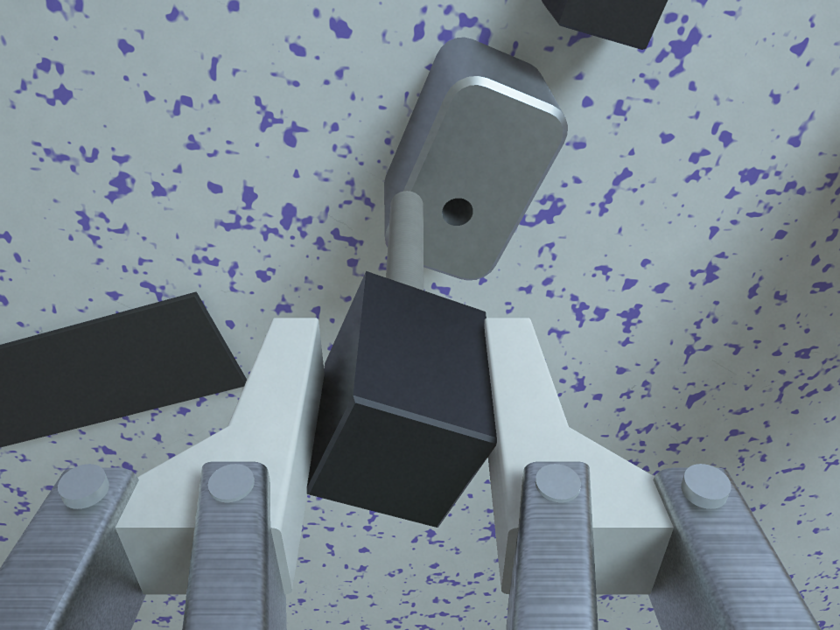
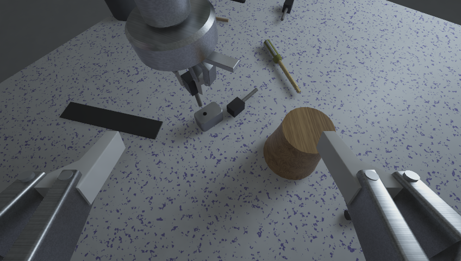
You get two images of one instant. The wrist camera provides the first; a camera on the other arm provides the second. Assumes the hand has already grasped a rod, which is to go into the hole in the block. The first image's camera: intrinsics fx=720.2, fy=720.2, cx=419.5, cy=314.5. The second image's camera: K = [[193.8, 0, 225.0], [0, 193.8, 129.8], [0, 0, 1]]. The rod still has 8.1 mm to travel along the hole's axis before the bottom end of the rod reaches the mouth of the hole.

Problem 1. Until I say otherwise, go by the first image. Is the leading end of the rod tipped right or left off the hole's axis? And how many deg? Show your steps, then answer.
Leading end at [406, 205]
50 mm back along its center line: [401, 386]
If it were straight, that would be at [418, 379]
The difference has a component of 17.7 px left
At about 7.4 px/mm, that's 17.7 / 7.4 = 2.4 mm
Its rear end leans asin(2.4 / 50) = 3° that way, so its leading end points right
=> right, 3°
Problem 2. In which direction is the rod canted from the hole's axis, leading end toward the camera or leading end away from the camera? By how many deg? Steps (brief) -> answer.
If it were straight, the rod would be seen about 28° from end-on
It's seen about 29° from end-on
Its rear end leans 29 - 28 = 1° away from the camera, so its leading end points toward the camera
=> toward, 1°
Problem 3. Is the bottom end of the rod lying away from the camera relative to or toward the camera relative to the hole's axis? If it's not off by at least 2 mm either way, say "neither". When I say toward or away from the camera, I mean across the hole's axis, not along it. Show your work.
The first image: leading end at [406, 205], hole at [457, 212]
The second image: leading end at [200, 105], hole at [204, 113]
Let g be the gap along the axis, d the offset away from the first image's camera, and s the offset to the right in the first image
s ≈ -9.7 mm
In the first image it looks -3.0 mm out along the axis: 0.48 g + 0.88 d + 0.06 s = -3.0
In the second image it looks 14.2 mm out along the axis: 0.54 g - 0.67 d - 0.52 s = 14.2
Solving: g = 8.1 mm, d = -7.2 mm
=> toward
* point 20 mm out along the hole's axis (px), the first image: [467, 264]
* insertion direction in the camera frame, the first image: [-0.05, -0.59, 0.81]
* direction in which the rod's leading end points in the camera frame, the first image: [0.00, -0.61, 0.79]
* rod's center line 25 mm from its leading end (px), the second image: [196, 95]
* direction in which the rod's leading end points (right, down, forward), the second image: [0.09, 0.45, 0.89]
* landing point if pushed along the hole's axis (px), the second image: [201, 108]
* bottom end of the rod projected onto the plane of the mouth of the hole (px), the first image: [405, 186]
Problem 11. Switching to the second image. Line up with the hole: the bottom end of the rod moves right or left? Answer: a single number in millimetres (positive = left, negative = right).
-3.1
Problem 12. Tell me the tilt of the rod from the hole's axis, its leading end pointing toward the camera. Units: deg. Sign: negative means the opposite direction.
1
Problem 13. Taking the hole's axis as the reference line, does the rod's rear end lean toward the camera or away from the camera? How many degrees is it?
away, 1°
